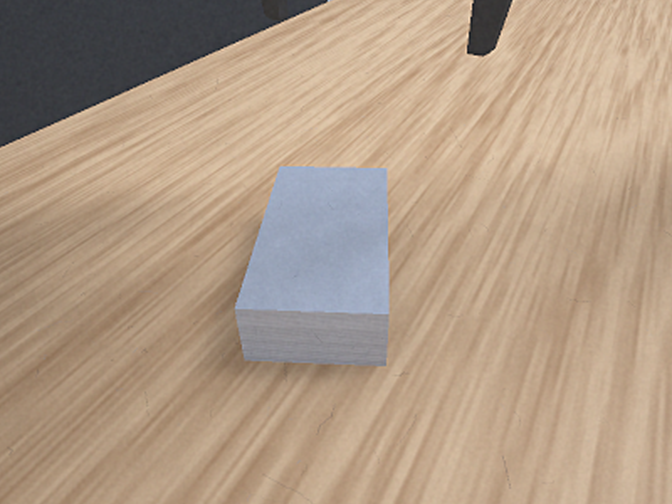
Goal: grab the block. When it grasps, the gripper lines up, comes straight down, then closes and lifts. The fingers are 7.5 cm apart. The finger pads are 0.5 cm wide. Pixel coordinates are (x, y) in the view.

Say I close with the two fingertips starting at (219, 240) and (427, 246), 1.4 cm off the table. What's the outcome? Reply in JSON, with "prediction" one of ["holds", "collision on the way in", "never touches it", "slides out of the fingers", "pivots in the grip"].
{"prediction": "holds"}
